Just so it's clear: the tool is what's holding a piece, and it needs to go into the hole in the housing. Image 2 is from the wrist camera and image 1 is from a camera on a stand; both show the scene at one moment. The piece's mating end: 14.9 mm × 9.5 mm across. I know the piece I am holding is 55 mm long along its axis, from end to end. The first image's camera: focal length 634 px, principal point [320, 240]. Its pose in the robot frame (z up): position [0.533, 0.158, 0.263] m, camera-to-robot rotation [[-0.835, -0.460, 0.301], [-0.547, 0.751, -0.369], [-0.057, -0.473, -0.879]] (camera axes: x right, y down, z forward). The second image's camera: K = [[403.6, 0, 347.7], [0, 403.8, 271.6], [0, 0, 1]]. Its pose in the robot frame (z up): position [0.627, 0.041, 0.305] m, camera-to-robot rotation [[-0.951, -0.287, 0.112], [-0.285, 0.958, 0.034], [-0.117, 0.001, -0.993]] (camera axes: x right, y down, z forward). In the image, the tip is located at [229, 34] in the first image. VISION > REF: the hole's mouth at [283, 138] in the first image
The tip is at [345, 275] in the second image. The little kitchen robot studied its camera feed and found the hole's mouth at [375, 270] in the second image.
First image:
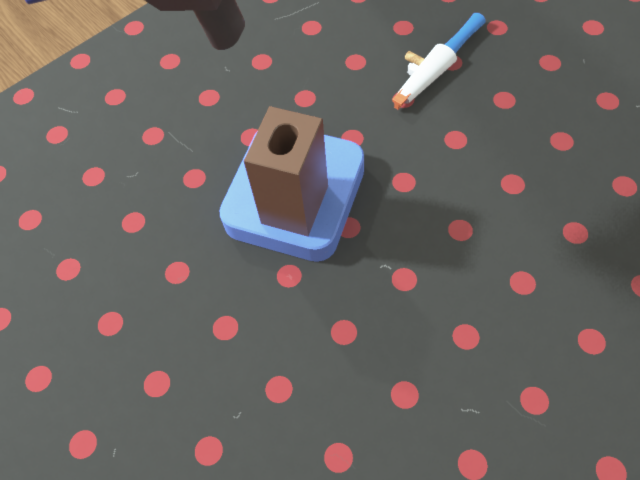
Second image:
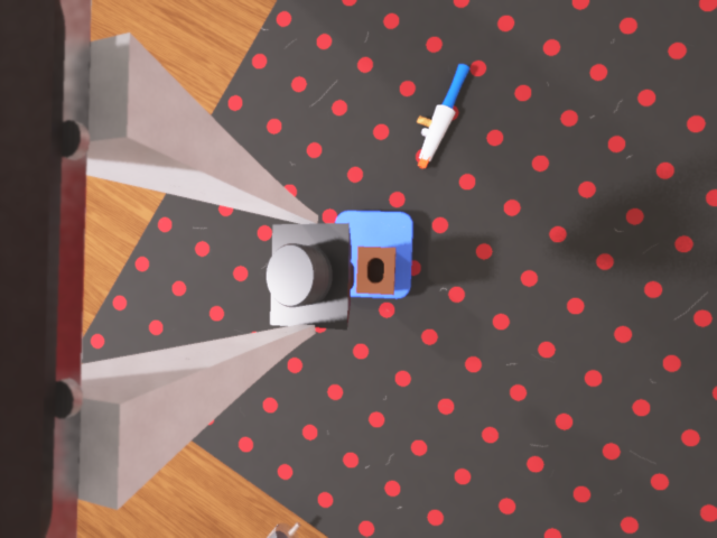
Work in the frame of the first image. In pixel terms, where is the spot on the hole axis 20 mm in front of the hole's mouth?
[277, 105]

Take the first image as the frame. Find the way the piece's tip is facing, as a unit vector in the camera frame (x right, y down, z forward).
[0.27, 0.52, 0.81]

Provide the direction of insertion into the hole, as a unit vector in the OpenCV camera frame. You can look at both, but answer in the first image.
[0.06, 0.47, 0.88]

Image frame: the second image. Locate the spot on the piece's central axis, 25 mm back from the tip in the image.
[324, 275]

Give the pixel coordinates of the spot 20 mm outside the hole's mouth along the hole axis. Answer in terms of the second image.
[373, 270]

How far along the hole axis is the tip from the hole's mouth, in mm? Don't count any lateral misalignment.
54 mm

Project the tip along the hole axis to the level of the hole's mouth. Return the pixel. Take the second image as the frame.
[356, 274]

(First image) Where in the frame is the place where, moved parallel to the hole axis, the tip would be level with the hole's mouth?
[254, 138]

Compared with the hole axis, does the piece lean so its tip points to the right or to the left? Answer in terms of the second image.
Right

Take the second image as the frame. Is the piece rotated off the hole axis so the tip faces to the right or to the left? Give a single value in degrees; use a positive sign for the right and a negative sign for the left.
13

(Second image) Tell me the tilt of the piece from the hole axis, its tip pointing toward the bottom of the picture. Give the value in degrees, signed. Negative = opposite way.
1

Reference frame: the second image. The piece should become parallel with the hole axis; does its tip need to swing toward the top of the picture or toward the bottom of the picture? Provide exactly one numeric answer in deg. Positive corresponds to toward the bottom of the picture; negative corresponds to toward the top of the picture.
-1

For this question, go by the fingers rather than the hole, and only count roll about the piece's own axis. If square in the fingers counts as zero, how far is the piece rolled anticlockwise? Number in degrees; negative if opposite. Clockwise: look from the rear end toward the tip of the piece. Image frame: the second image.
0

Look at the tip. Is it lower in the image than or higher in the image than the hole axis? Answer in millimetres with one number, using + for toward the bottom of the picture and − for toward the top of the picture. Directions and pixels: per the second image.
3

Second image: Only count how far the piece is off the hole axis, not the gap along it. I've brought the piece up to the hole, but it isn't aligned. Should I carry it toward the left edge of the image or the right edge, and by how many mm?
The right edge, 11 mm

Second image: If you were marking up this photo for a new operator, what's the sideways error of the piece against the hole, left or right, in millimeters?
Left, 11 mm

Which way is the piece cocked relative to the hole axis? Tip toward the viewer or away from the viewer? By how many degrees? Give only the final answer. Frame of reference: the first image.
7° toward
